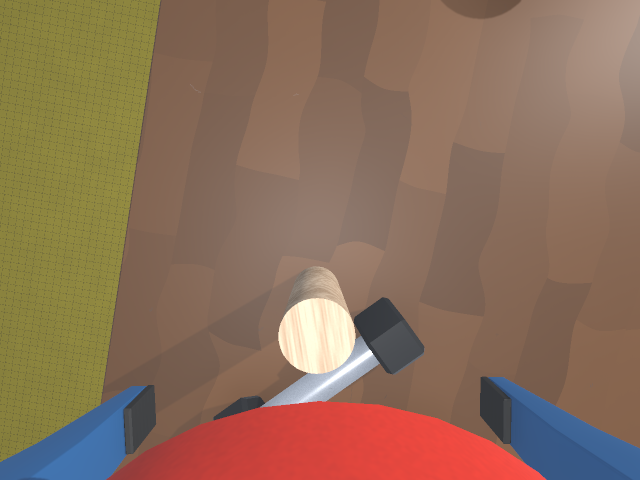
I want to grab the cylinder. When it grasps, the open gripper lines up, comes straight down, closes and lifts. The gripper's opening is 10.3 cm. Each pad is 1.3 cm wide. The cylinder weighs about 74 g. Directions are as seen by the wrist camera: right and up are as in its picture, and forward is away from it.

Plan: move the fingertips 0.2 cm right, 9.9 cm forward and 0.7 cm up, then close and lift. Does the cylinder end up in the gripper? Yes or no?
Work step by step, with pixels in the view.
Open fingertips: (237, 313) and (406, 309)
Their height above the table: 7.0 cm
Way in: clear.
The fingers overlap it by 4.2 cm from their tips.
Width at the pads: 3.7 cm
Once gripped, the pads press on it head-on.
Weight: about 74 g
Center of mass: (316, 306), 0.1 cm horizontally from the middle of where it's gripped
The pads can hold that.
Answer: Yes

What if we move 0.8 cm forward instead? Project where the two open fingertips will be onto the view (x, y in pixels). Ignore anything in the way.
(166, 393) and (469, 385)
